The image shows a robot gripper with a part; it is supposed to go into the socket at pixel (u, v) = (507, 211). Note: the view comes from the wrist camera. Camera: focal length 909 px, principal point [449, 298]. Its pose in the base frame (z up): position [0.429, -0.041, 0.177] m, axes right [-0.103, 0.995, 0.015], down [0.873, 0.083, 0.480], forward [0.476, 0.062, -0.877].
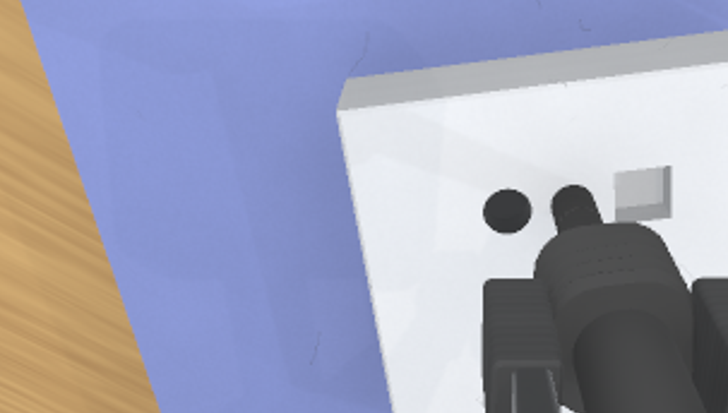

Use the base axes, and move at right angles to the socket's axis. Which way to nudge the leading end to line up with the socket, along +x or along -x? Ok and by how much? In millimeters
2.5 mm +x
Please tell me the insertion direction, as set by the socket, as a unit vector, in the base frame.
[0.00, 0.00, -1.00]
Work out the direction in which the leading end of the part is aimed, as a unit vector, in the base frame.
[0.00, 0.00, -1.00]
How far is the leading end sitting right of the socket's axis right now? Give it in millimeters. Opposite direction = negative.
+10.4
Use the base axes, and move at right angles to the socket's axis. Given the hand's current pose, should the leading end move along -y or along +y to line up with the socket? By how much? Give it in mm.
10.2 mm -y
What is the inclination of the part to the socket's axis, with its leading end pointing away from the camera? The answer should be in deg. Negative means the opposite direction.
0
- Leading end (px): [572, 204]
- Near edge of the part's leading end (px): [567, 184]
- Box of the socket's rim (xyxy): [483, 188, 531, 234]
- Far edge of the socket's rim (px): [513, 233]
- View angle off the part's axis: 24 degrees
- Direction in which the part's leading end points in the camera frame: [-0.01, -0.48, 0.88]
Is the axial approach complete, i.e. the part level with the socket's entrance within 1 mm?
Yes
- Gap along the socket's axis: 0.4 mm
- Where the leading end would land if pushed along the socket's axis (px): [572, 203]
